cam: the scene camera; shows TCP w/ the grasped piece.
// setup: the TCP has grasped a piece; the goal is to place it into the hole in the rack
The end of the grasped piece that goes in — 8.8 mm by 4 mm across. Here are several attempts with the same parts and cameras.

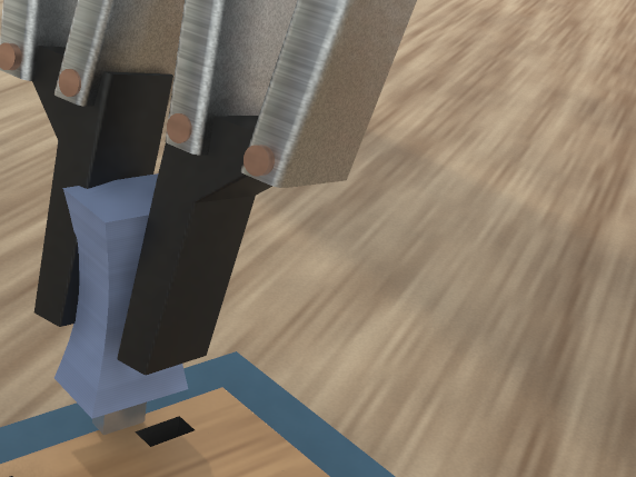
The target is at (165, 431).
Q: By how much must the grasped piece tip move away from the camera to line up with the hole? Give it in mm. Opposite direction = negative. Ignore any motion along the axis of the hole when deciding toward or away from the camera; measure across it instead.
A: -1
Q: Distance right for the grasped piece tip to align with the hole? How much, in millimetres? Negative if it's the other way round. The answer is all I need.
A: 9
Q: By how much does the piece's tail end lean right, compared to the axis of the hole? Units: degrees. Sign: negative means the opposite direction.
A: 0
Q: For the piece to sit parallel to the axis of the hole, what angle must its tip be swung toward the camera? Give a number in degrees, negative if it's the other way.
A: 0
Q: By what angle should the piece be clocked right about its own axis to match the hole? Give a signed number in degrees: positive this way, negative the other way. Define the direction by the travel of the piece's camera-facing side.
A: 2
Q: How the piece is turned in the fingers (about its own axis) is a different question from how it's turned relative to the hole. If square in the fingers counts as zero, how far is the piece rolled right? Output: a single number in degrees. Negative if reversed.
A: -16
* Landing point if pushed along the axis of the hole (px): (118, 423)

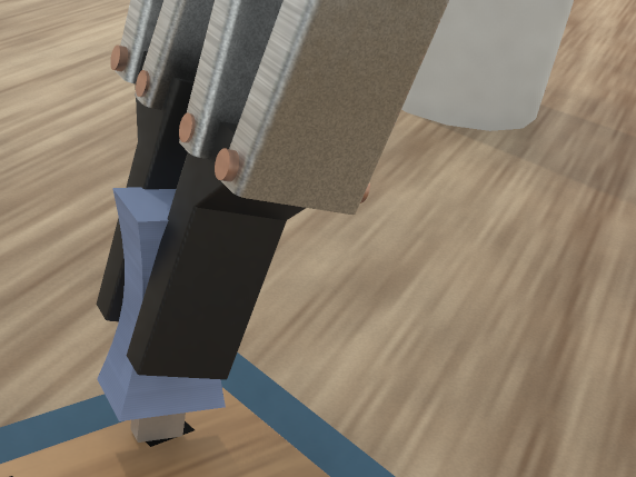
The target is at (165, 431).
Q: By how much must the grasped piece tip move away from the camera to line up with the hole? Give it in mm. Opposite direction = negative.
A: 1
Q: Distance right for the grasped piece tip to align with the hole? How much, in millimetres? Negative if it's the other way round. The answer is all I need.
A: 2
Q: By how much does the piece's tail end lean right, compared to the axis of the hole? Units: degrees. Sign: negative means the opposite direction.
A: 0
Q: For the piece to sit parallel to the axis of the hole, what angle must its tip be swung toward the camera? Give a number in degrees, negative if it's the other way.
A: -2
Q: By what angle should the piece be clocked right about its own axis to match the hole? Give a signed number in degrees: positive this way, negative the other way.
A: 16
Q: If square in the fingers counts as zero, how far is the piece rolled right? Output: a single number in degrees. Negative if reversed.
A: 0
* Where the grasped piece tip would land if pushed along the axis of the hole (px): (156, 434)

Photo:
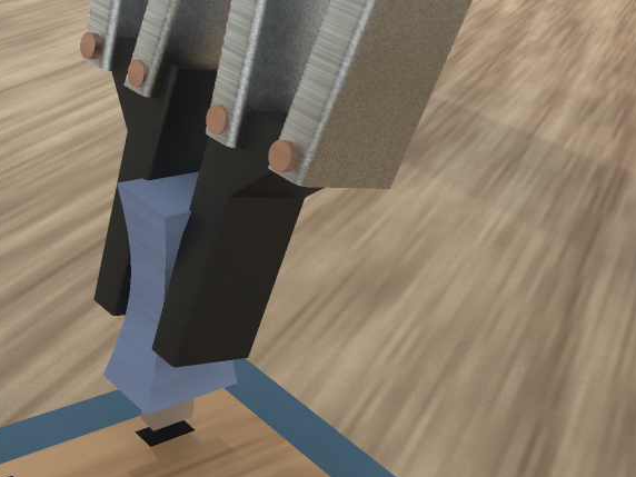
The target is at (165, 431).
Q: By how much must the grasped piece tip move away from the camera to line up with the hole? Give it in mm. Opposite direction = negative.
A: 0
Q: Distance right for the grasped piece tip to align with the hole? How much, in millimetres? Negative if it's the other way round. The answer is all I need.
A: 0
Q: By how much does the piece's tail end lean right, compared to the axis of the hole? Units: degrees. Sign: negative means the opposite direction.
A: 0
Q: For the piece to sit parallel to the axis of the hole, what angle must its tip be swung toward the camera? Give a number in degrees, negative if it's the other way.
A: 0
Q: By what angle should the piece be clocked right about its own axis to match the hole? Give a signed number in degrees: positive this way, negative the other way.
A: 0
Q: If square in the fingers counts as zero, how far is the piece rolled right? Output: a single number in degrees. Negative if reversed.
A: 0
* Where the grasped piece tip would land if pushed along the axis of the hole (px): (165, 431)

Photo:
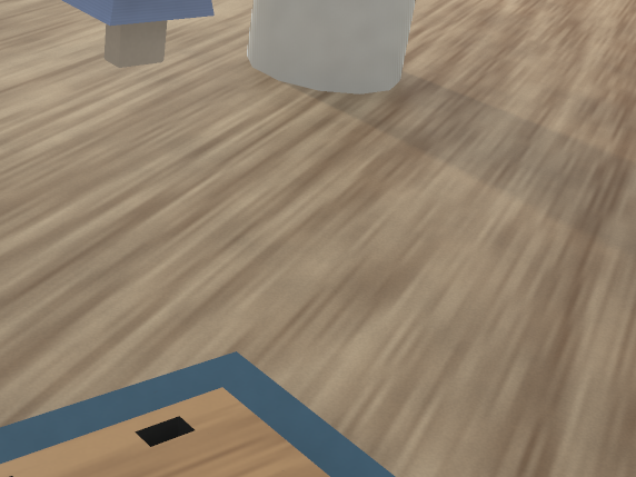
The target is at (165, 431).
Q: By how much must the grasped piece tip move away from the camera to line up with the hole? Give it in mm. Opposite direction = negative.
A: -6
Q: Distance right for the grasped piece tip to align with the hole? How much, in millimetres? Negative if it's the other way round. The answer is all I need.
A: 11
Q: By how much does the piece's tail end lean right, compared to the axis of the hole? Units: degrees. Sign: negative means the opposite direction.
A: 0
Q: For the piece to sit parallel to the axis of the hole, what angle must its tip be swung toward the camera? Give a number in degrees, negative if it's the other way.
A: 1
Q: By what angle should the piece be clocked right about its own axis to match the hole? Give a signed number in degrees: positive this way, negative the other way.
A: -2
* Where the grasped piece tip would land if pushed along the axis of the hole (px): (107, 407)

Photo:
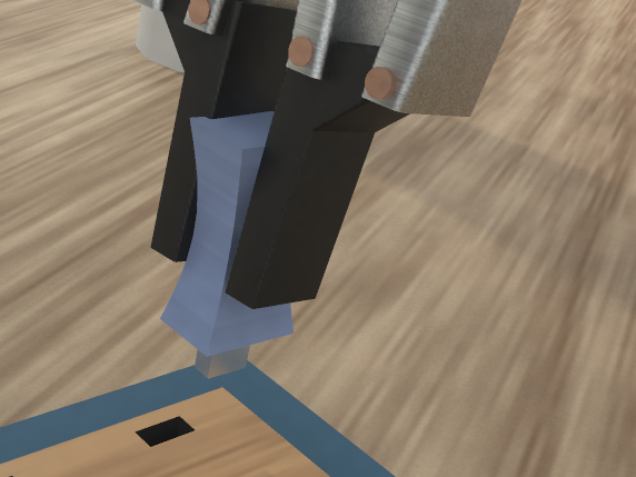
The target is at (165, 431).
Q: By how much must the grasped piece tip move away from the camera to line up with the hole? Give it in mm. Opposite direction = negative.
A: -1
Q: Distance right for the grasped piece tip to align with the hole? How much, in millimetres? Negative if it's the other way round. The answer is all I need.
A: -9
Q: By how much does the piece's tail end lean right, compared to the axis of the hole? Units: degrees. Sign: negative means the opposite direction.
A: 2
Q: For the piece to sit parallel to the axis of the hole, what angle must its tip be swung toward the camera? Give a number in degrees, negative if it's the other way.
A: -2
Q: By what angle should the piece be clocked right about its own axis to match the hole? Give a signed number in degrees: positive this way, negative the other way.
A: 0
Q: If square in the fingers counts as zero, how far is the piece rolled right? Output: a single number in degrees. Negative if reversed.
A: -6
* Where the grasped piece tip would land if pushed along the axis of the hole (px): (212, 431)

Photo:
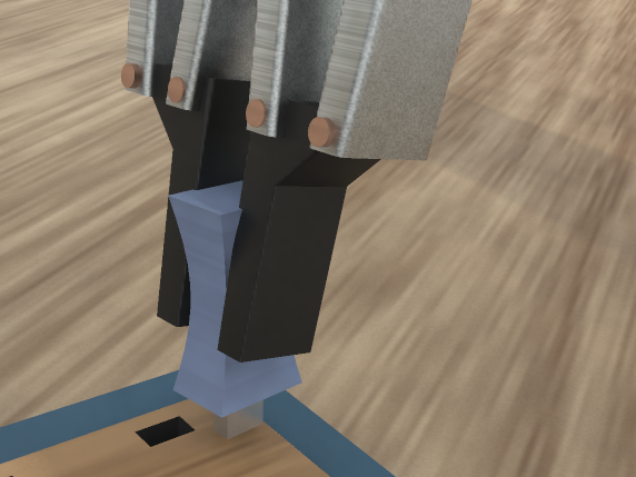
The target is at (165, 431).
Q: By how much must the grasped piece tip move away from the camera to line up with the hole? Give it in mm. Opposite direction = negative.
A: -3
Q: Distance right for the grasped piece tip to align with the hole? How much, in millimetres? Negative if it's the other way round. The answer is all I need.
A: -13
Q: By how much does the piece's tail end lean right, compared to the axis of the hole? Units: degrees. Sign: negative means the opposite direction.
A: -7
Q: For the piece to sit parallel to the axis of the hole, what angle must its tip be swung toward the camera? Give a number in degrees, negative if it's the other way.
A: -6
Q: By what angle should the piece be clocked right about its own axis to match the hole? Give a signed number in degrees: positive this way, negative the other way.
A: -3
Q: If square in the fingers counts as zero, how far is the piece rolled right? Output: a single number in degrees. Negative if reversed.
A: 3
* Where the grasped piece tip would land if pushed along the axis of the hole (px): (238, 430)

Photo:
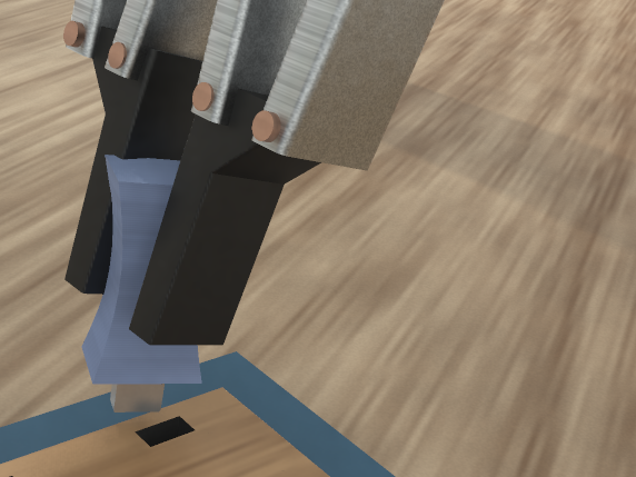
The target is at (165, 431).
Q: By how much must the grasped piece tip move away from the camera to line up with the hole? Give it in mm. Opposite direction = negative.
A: -3
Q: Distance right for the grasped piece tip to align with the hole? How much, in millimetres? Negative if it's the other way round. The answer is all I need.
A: 6
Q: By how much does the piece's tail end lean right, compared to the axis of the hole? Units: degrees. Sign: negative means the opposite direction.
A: 3
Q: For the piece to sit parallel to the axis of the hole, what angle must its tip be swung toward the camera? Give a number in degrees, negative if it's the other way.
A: -5
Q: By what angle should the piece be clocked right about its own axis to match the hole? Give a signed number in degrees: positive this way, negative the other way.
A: 23
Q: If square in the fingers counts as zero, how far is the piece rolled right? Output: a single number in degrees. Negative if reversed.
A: -23
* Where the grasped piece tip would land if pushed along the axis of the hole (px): (134, 418)

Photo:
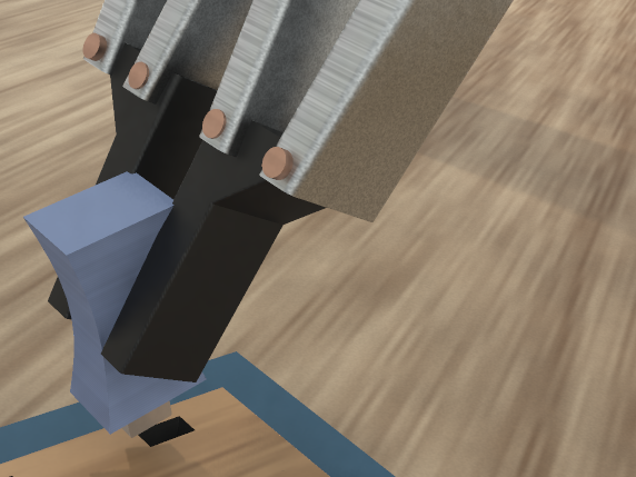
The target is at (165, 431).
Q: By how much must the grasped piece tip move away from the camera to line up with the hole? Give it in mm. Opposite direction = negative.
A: 2
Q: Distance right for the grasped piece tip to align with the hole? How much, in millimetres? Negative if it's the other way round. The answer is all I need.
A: 4
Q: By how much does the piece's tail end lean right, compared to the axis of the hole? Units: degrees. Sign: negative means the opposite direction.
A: -12
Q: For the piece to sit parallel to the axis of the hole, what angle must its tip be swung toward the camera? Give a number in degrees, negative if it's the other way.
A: 9
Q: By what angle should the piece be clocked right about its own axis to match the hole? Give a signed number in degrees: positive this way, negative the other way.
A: 2
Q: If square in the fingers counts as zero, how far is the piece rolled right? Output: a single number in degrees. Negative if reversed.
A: 0
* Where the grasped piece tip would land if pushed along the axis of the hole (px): (144, 437)
